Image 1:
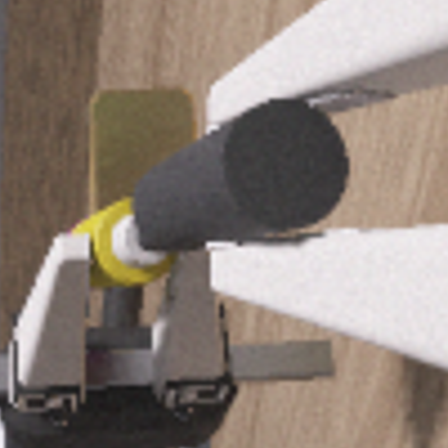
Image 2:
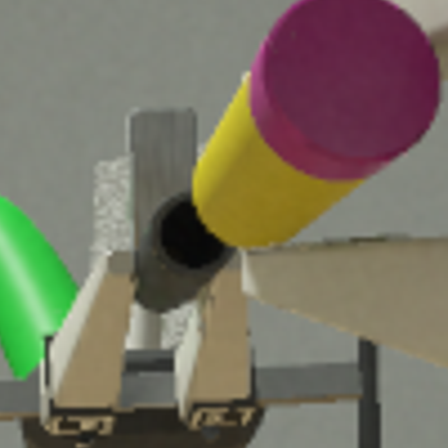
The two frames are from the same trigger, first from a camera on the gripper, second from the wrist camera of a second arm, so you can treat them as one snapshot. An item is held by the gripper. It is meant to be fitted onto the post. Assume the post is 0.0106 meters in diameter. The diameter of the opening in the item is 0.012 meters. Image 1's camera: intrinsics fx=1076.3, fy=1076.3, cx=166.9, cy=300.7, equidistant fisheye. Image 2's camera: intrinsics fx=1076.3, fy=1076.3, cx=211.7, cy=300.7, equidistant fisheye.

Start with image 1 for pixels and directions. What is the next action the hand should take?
Shift the item 3.6 mm toward the bottom of the picture. Then guide it straight on.
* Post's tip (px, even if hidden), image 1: [158, 235]
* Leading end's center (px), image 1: [176, 207]
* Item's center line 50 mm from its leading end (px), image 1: [269, 170]
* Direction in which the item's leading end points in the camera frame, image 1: [-0.22, 0.00, 0.98]
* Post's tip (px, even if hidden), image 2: [230, 216]
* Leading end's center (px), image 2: [194, 233]
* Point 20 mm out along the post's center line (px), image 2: [211, 238]
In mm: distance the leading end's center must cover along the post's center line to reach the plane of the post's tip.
Unclear from this far: probably 6 to 27 mm. A closer look would help.
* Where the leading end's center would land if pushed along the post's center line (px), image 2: [207, 216]
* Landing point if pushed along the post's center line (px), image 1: [157, 214]
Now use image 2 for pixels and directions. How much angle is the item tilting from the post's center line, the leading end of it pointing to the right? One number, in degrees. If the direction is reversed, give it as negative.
0.0
